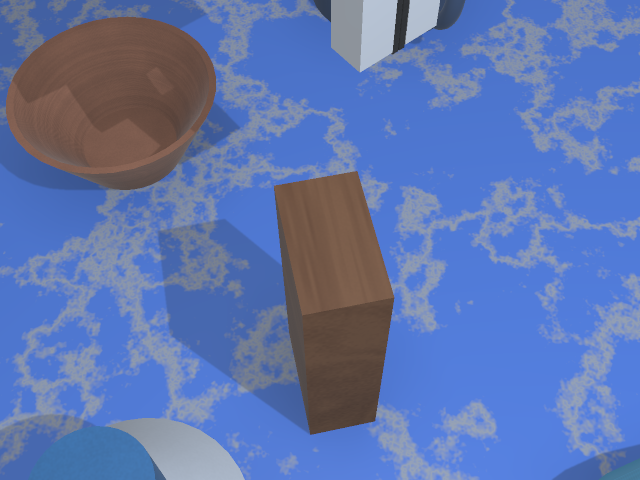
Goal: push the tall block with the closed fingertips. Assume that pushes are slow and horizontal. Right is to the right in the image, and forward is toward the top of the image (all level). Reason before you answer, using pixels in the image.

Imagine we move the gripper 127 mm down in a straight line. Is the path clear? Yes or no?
Path of the gripper's tip: (383, 39) to (366, 249)
Height above the table: 152 mm to 25 mm
After 84 mm, a finger hits the tall block at (342, 173).
Answer: No
